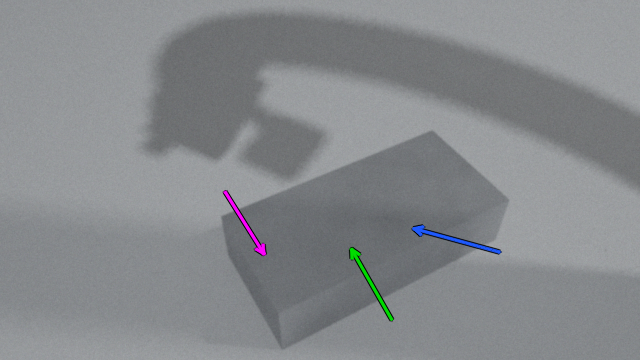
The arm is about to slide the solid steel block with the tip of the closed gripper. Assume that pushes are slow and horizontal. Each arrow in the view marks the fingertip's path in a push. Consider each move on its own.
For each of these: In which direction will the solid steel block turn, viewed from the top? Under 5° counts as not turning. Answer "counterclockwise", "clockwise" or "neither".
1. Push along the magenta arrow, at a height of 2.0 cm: counterclockwise
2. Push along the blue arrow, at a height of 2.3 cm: counterclockwise
